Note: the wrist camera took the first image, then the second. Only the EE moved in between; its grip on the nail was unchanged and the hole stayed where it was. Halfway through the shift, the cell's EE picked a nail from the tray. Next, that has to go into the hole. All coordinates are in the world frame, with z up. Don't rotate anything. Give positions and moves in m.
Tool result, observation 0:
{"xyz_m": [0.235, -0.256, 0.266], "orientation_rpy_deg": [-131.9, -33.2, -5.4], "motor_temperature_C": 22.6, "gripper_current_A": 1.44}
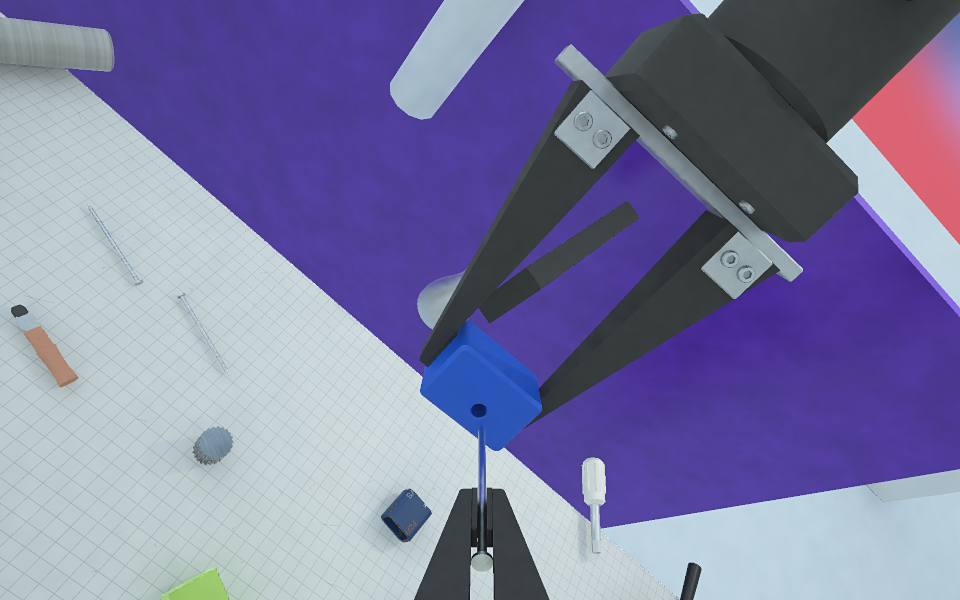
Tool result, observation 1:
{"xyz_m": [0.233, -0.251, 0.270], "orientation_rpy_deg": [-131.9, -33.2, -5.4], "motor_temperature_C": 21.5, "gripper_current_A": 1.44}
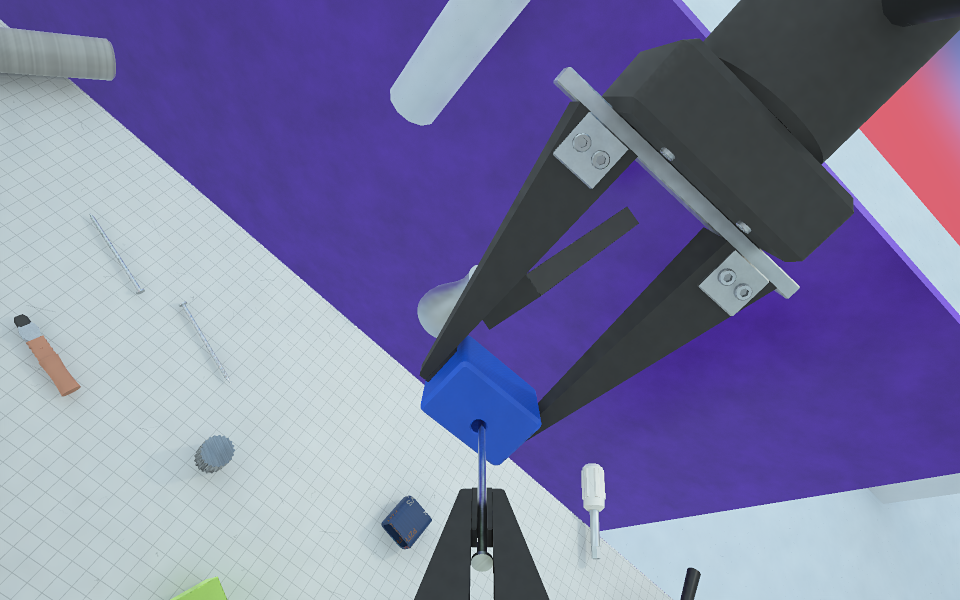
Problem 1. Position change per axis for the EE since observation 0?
[-0.002, 0.005, 0.004]
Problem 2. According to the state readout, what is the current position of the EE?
[0.233, -0.251, 0.270]
